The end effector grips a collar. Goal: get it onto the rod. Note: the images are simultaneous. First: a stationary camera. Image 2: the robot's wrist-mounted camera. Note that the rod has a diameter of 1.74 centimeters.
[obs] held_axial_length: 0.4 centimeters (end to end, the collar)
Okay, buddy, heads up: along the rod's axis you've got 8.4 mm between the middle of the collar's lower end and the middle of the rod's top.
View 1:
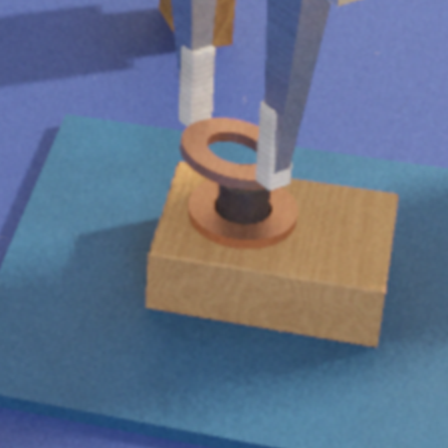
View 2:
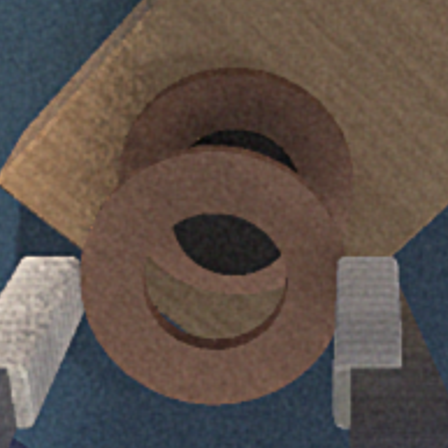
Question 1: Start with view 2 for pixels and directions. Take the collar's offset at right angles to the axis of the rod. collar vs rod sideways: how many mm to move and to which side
1.5 mm, right

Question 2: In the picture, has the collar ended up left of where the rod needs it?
Yes

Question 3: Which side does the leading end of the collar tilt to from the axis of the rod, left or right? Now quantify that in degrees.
Left, 1.3°

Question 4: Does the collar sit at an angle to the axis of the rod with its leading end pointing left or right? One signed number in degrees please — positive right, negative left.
-1.3

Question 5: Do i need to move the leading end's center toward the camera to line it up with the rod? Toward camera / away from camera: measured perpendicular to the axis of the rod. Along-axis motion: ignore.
Yes

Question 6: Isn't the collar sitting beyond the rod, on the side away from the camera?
Yes

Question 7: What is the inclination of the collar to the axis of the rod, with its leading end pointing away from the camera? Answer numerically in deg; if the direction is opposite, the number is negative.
+9.1
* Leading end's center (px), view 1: [233, 158]
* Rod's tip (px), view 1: [245, 178]
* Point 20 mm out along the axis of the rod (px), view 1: [249, 129]
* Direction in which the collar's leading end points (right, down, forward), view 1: [-0.12, 0.84, 0.52]
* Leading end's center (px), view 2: [216, 273]
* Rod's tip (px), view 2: [232, 222]
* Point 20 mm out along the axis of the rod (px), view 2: [225, 287]
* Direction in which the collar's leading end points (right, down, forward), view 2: [-0.10, -0.33, 0.94]
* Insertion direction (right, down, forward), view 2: [-0.05, -0.47, 0.88]
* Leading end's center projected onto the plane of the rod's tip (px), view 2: [219, 246]
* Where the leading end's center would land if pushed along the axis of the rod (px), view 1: [231, 179]

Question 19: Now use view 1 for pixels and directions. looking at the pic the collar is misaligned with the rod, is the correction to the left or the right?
to the right
